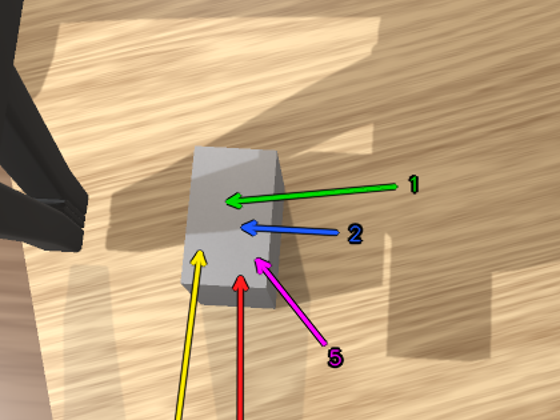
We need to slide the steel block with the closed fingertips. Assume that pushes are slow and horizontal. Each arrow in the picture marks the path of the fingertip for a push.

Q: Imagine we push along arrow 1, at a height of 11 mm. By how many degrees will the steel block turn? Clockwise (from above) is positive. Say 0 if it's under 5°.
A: -25
